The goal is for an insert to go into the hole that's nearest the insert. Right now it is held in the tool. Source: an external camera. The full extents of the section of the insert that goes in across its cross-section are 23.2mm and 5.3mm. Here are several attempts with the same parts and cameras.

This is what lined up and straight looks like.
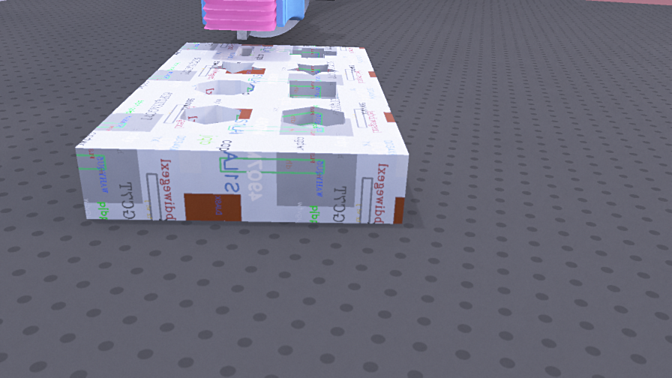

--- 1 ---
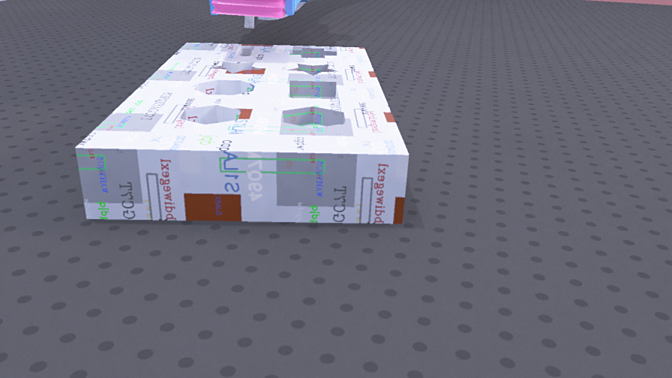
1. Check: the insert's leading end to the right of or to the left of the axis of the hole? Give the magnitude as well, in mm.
3.8 mm right
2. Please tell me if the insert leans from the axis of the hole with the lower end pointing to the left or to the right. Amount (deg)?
2° left
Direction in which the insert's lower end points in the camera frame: [-0.07, 0.93, 0.35]

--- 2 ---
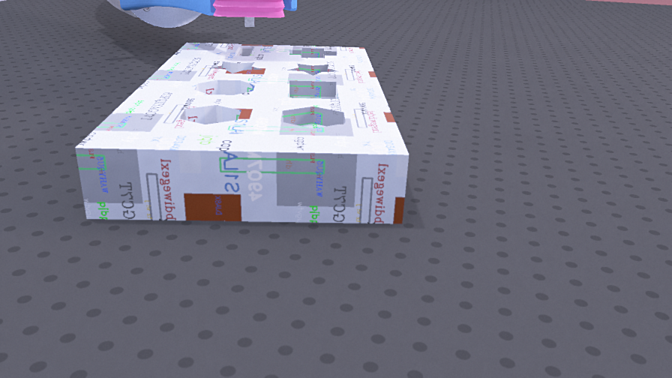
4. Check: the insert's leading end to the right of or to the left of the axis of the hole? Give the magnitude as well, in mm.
3.3 mm right
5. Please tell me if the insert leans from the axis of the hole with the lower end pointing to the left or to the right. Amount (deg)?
0°
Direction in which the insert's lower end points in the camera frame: [-0.03, 0.91, 0.42]
